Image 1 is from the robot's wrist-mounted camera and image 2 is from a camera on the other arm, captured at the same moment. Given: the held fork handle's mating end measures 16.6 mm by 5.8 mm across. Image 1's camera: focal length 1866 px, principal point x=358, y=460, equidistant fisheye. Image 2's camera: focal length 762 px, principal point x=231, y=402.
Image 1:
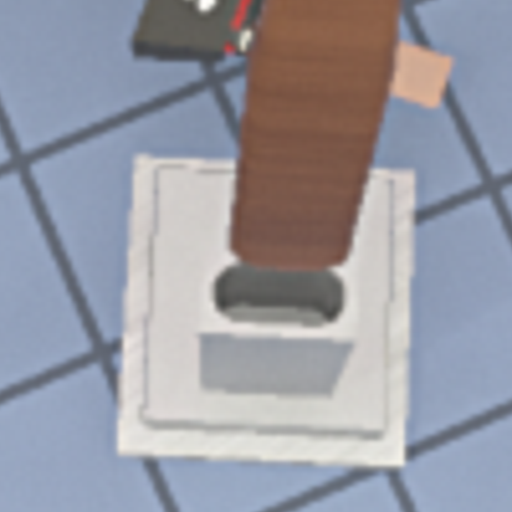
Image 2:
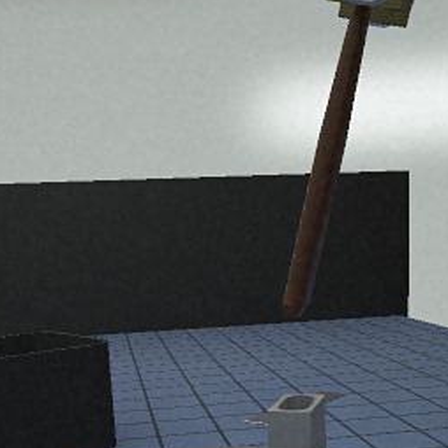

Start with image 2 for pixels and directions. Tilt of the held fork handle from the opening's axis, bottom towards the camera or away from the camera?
Away
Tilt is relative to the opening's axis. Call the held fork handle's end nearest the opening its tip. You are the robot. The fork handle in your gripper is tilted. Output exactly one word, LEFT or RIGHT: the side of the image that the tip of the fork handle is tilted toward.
LEFT
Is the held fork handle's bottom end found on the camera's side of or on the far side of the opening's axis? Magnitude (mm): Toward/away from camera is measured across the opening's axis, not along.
0.0 mm
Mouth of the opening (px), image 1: x=279, y=294
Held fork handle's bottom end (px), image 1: x=286, y=259
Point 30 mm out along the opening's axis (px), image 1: x=287, y=250
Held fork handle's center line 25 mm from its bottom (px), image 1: x=303, y=168
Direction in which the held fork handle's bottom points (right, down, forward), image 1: [-0.11, 0.35, 0.93]
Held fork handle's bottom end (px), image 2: x=293, y=315
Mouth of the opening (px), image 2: x=297, y=402
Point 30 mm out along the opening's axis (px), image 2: x=294, y=303
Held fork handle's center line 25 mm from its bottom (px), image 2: x=312, y=230
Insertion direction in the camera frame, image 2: [0.04, 0.97, 0.22]
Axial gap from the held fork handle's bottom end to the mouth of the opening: 26.4 mm
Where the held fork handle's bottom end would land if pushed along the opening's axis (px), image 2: x=295, y=402
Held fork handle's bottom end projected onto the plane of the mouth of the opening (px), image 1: x=280, y=296
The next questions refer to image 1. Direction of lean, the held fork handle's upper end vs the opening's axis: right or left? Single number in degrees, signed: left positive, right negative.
-2
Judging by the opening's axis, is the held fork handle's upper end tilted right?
Yes
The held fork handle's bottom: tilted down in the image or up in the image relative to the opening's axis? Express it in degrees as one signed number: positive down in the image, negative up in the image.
14
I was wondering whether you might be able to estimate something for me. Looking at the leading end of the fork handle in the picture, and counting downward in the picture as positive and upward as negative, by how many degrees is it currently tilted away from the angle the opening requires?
+14°
